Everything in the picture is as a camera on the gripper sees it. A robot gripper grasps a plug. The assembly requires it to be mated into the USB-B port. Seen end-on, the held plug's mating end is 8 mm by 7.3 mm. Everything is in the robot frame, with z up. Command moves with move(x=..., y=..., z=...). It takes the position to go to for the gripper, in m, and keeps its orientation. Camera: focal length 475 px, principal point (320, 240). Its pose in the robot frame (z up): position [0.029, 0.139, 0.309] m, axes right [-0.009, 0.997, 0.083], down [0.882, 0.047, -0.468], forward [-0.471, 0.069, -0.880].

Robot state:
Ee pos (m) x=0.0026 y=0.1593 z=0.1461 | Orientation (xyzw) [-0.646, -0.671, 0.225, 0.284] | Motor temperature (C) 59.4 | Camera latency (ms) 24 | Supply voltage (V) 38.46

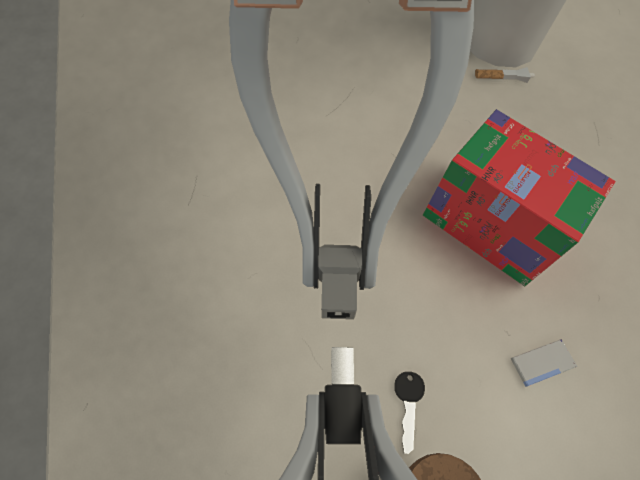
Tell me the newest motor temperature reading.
59.4 C

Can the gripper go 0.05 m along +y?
move(x=0.0026, y=0.2093, z=0.1461)
